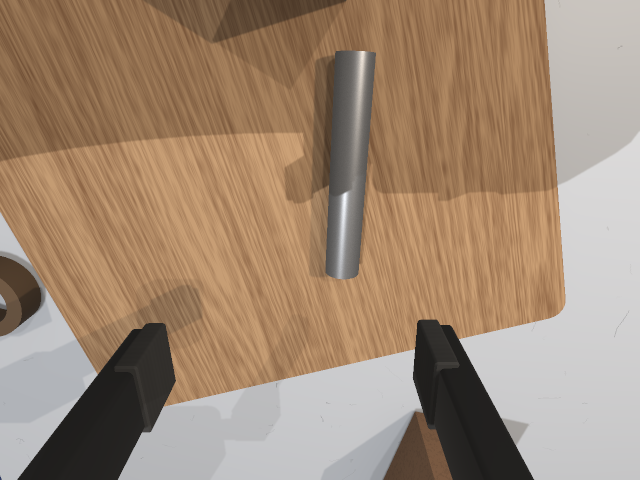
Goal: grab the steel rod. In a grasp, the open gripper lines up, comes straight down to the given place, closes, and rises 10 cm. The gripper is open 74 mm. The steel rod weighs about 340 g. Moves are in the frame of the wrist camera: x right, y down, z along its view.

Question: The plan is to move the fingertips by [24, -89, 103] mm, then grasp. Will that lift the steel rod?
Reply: Yes

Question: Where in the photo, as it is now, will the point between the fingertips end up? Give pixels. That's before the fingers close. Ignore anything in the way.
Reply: [348, 142]

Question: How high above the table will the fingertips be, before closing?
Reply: 10 mm
